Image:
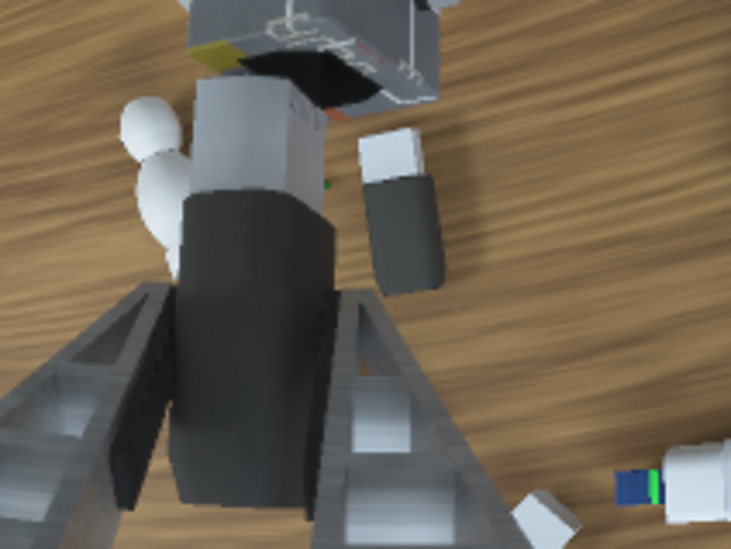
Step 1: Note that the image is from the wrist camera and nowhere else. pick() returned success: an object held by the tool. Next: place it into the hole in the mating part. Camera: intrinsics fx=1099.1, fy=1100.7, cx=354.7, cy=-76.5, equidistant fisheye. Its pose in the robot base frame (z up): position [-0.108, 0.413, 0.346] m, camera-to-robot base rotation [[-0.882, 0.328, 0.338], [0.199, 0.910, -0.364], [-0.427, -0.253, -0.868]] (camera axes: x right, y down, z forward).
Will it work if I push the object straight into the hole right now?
No. Roll the object 12 degrees anticlockwise, as seen from its back end. Shift the object 6.4 mm to the right and 5.6 mm toward the viewer. Then guide it straight in.
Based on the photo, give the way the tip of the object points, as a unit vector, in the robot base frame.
[-0.13, -0.97, -0.22]
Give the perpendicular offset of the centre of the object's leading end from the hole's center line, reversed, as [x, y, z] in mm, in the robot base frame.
[-8.3, 0.7, 1.6]
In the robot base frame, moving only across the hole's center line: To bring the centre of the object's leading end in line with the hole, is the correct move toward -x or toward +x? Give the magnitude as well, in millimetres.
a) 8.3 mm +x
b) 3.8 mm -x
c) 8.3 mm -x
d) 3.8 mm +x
c
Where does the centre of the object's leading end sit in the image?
[267, 100]
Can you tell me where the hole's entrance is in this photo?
[317, 78]
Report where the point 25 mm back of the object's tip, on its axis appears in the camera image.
[258, 283]
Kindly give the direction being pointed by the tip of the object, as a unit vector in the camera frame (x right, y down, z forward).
[0.02, -0.86, 0.50]
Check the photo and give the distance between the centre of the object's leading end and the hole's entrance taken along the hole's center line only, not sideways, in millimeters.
1.2
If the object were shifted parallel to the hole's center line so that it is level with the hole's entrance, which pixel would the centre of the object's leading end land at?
[268, 92]
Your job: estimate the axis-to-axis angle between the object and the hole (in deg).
0
